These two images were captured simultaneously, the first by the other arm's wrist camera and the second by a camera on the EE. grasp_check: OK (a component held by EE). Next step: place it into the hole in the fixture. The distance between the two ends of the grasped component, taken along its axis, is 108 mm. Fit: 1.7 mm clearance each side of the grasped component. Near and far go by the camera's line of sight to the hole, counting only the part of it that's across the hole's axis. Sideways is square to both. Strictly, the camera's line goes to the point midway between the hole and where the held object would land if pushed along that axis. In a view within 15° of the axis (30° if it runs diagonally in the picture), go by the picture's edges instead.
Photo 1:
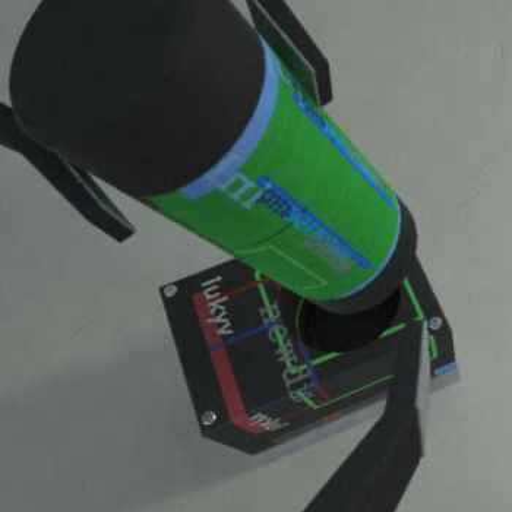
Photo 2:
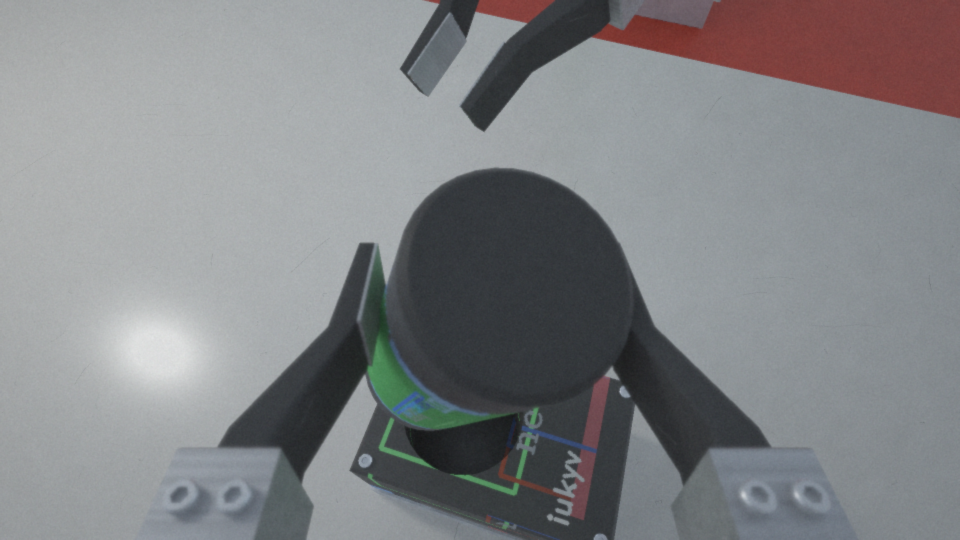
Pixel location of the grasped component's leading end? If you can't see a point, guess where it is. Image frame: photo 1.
(358,252)
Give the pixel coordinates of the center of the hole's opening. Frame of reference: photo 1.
(340,295)
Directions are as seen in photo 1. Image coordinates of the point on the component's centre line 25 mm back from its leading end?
(321,221)
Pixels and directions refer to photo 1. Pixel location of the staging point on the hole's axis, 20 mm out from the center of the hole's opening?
(328,274)
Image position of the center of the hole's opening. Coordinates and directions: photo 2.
(463,410)
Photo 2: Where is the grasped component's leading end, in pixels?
(429,363)
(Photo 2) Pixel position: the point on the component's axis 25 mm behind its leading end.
(442,352)
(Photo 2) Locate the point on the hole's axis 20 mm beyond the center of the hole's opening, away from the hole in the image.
(462,398)
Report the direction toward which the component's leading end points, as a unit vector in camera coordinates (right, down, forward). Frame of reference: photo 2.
[-0.27, 0.33, 0.90]
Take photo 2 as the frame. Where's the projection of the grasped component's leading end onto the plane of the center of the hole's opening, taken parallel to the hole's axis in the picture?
(436,390)
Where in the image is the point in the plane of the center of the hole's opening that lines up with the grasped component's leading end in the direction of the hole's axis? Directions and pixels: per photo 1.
(375,292)
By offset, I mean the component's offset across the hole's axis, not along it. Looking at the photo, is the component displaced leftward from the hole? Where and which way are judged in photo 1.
No
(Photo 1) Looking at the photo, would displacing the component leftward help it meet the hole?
Yes
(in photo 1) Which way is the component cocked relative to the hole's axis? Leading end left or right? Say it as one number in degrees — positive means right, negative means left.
+17
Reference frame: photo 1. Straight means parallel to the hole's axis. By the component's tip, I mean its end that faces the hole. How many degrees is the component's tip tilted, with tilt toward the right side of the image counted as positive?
17°
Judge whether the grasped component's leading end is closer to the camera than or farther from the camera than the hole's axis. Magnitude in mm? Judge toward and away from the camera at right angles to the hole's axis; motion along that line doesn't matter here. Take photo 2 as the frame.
11.6 mm farther
